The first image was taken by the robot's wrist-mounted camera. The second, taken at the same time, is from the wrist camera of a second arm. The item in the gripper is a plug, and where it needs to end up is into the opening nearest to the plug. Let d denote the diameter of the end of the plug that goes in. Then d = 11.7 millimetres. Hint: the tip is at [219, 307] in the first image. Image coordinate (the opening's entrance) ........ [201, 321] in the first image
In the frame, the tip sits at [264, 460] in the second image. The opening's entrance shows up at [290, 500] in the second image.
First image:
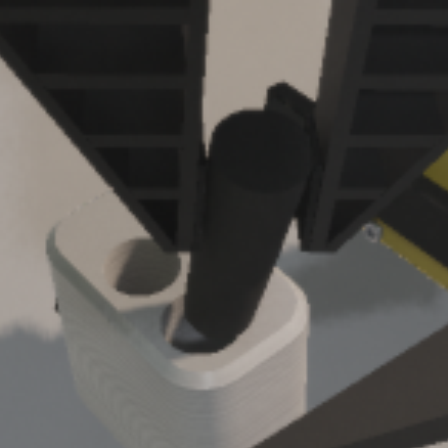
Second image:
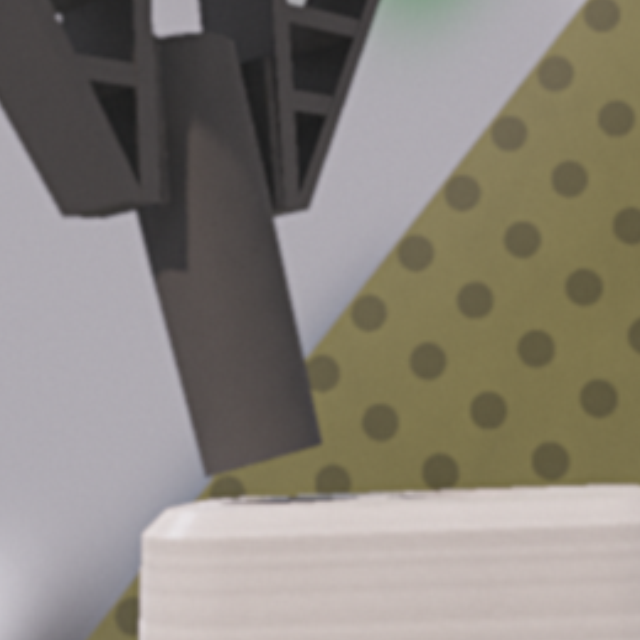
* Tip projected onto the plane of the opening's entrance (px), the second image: [264, 502]
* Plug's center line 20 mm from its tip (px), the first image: [239, 231]
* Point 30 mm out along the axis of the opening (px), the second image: [288, 165]
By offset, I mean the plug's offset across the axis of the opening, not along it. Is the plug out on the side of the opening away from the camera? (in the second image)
No
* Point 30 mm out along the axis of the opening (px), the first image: [190, 174]
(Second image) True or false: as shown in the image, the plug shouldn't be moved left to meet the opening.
True
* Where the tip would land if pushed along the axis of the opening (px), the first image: [219, 322]
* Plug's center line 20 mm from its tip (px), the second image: [211, 239]
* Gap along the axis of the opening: 3 mm
